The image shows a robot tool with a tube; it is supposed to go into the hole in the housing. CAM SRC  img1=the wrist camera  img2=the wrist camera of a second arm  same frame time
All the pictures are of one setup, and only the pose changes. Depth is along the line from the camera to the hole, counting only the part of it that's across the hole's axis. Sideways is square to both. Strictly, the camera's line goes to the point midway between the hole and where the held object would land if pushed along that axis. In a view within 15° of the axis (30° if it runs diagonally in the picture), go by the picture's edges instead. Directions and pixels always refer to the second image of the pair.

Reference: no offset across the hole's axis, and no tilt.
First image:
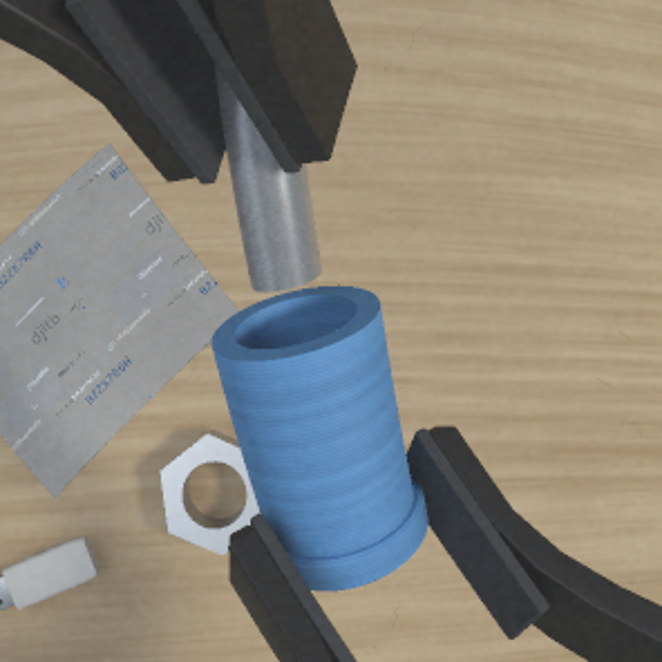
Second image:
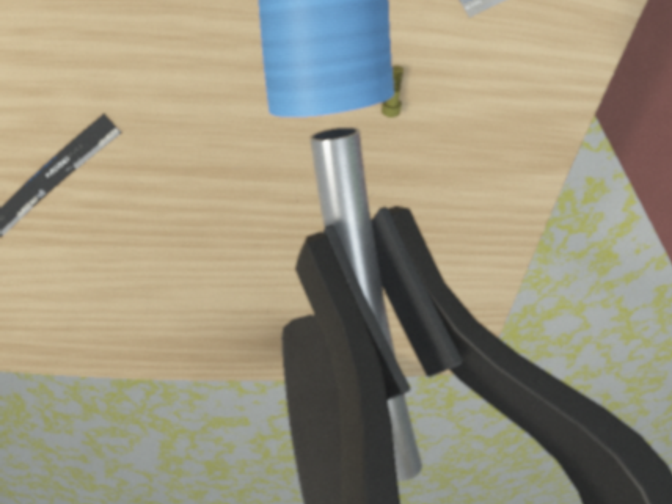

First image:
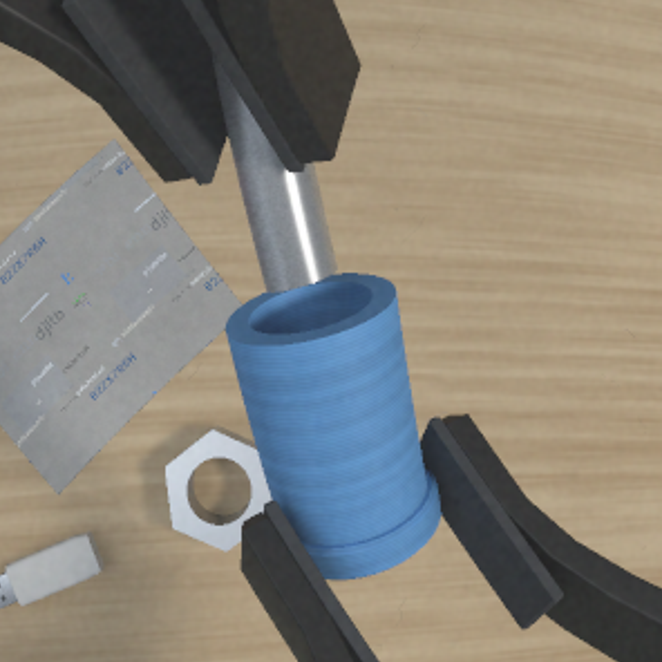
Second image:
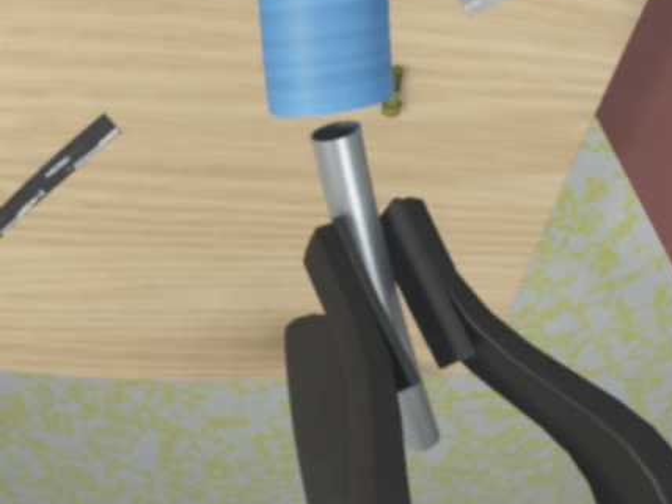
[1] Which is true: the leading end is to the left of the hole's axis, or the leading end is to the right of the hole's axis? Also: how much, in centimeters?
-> right, 0.02 cm
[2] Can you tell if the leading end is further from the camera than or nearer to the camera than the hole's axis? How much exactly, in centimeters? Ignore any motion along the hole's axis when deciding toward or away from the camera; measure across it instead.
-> nearer, 0.28 cm
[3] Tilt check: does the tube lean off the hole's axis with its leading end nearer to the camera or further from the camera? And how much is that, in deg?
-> nearer, 7 degrees
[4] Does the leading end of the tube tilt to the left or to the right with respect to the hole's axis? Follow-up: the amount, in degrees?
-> left, 5 degrees
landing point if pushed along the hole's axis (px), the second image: (332, 103)

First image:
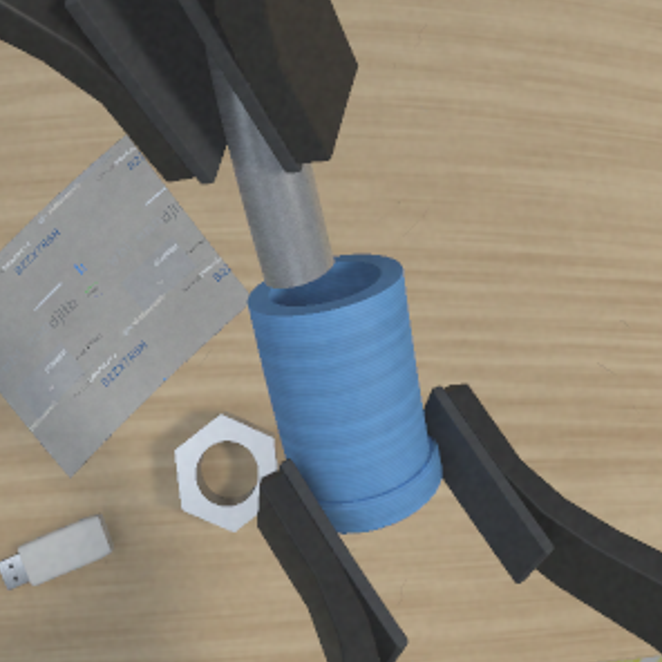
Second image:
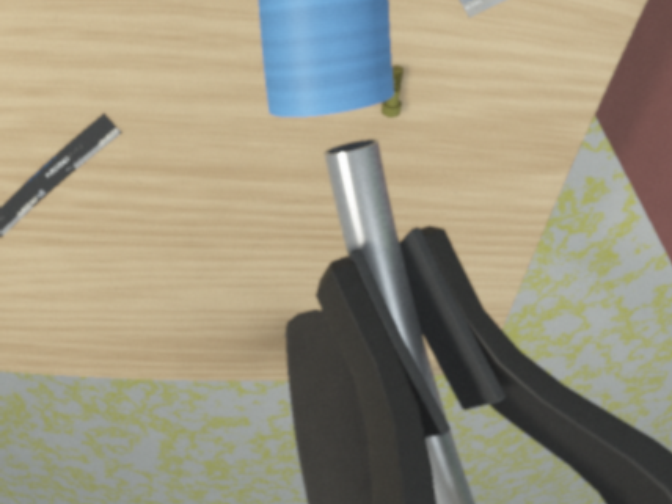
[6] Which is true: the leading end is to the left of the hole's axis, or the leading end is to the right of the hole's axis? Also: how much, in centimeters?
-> right, 0.27 cm
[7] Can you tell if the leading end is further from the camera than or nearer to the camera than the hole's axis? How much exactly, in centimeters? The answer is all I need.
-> nearer, 1.08 cm
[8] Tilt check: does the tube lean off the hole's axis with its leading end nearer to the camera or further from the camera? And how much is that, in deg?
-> further, 6 degrees
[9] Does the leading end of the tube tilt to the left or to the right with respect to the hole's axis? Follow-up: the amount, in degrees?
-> left, 4 degrees
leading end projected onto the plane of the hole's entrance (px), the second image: (347, 110)

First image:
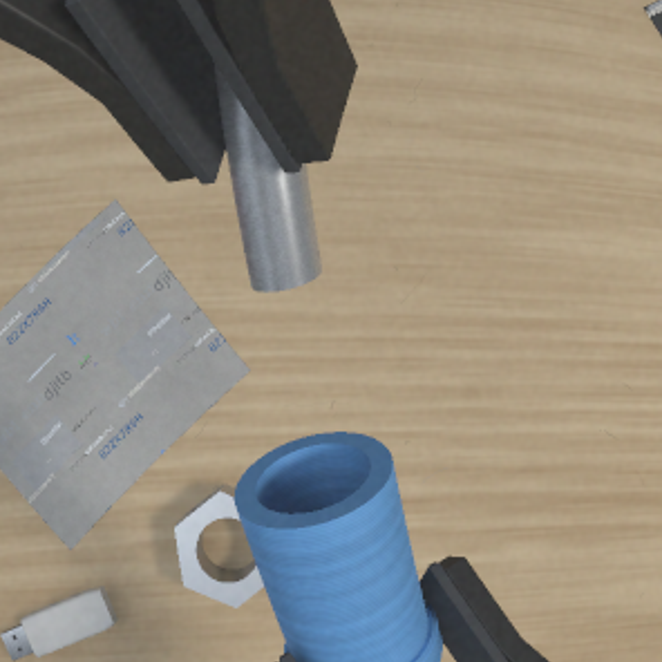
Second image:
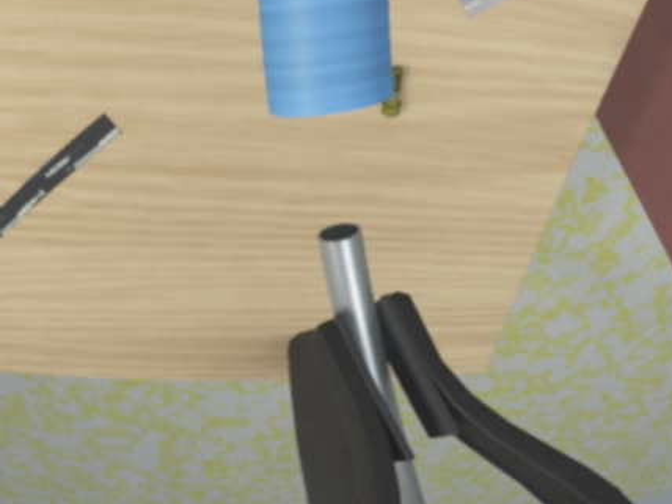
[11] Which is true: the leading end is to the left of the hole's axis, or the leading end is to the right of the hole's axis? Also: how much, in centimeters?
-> left, 0.20 cm
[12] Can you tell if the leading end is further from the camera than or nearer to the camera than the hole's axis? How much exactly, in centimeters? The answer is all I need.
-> further, 0.51 cm
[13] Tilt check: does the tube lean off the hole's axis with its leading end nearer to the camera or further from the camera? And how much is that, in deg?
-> 0 degrees
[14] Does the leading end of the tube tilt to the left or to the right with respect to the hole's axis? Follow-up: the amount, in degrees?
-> 0 degrees
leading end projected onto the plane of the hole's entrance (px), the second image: (320, 97)

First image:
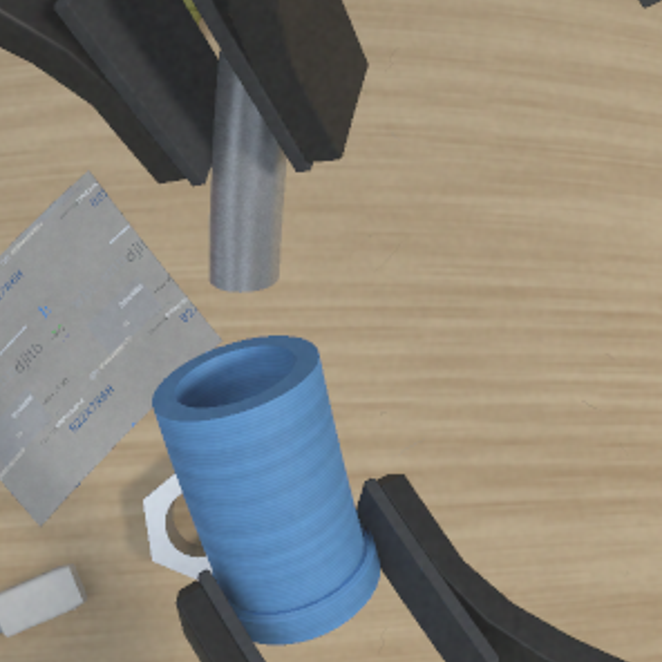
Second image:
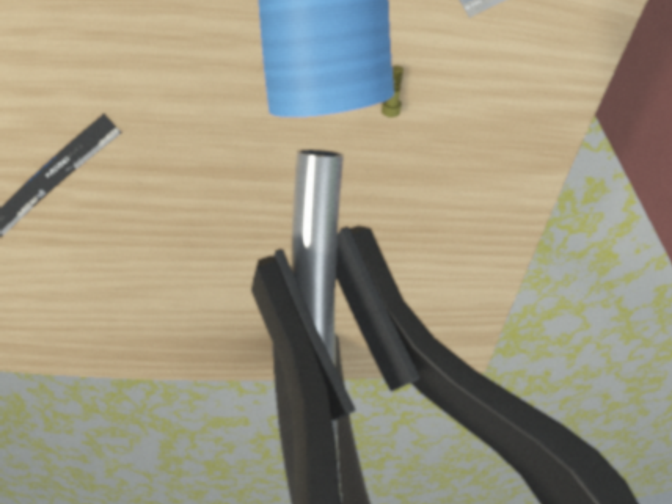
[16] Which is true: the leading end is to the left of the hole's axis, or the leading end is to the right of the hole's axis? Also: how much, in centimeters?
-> left, 0.33 cm
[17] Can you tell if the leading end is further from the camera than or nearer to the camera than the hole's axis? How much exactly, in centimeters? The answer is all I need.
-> further, 0.62 cm
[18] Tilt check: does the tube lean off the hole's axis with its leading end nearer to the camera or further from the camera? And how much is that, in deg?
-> further, 6 degrees
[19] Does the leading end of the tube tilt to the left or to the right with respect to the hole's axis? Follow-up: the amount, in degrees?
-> right, 13 degrees
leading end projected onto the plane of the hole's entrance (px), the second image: (313, 97)

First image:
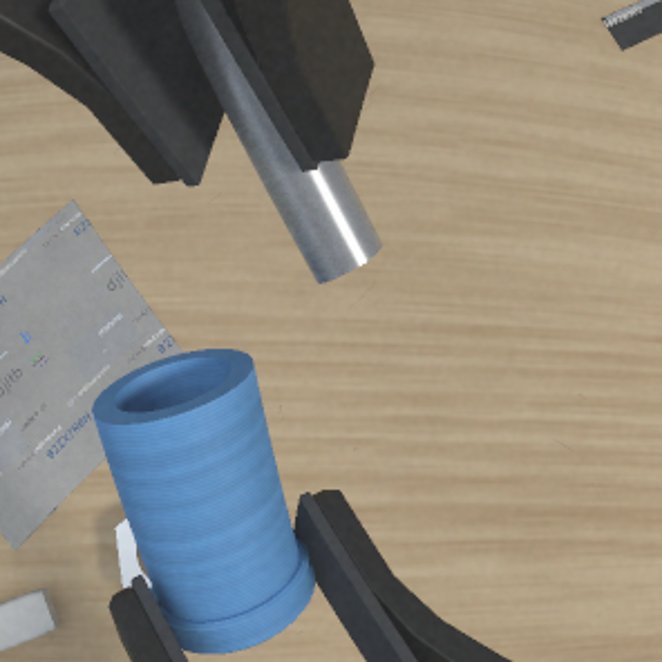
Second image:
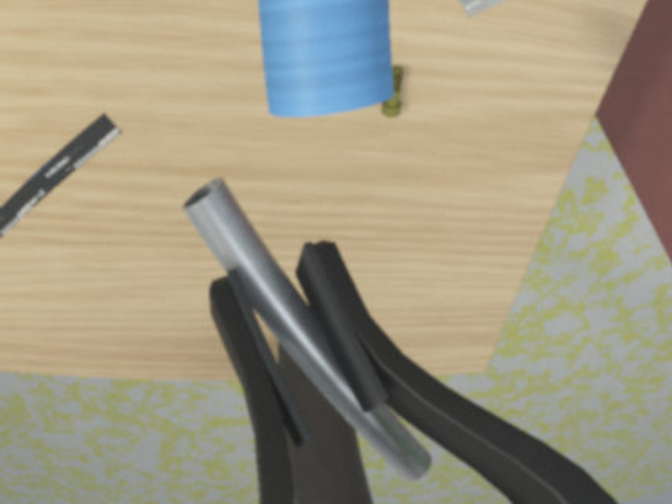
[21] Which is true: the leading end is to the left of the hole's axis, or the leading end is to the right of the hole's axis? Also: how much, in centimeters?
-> left, 2.70 cm
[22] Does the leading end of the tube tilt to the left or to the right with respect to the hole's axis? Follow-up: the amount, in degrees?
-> left, 21 degrees
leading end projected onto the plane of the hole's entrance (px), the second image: (189, 126)
